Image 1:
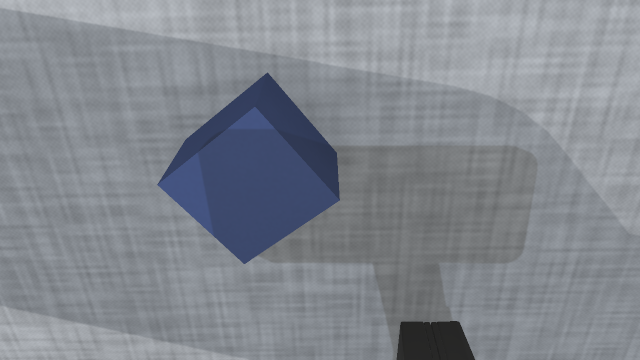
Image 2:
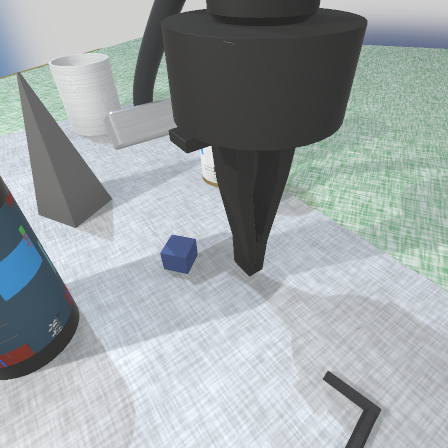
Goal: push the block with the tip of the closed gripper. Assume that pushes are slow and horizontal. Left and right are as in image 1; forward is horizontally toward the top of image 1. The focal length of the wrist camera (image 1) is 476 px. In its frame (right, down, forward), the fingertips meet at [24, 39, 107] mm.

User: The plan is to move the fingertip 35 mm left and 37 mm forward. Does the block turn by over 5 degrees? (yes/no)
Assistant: yes
